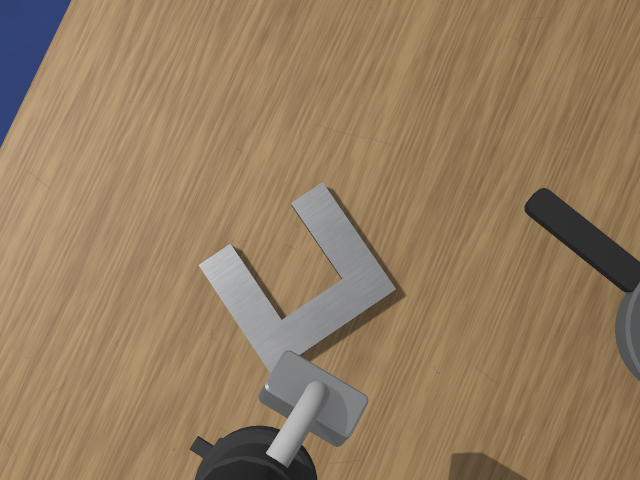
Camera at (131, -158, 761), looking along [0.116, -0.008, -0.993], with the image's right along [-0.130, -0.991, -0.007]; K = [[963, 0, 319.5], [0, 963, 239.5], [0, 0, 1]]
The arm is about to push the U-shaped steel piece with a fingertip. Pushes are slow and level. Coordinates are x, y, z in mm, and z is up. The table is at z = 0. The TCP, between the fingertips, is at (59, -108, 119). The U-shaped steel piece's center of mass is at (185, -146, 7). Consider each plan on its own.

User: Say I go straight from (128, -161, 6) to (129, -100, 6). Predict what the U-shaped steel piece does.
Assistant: It slides, and turns clockwise by about 15° (seen from above).

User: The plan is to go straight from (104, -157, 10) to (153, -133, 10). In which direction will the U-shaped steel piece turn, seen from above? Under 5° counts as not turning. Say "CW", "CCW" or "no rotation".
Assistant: CW
